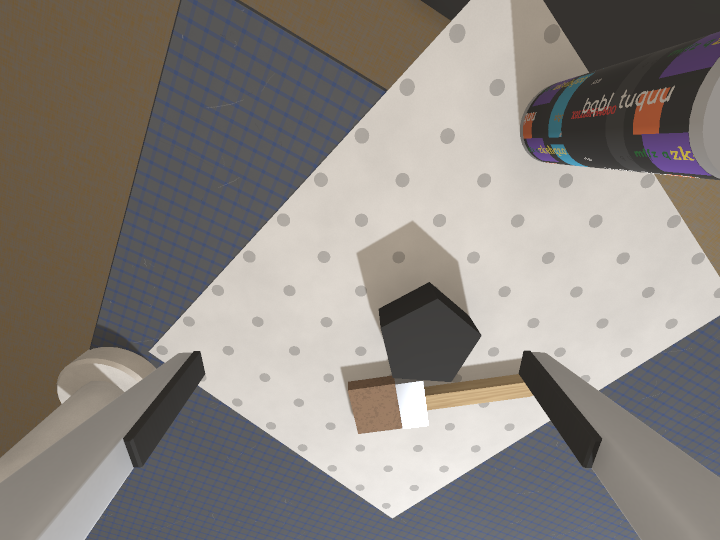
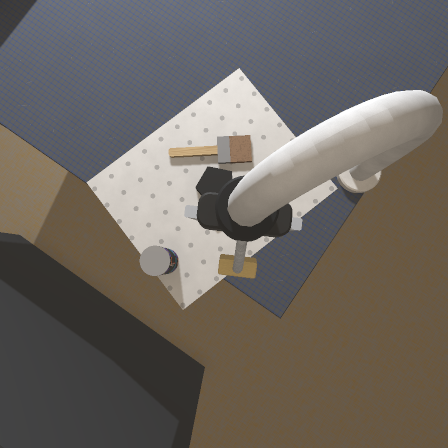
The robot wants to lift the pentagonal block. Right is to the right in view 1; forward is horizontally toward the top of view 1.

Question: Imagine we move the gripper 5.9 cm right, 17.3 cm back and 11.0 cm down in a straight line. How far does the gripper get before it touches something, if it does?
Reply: All the way
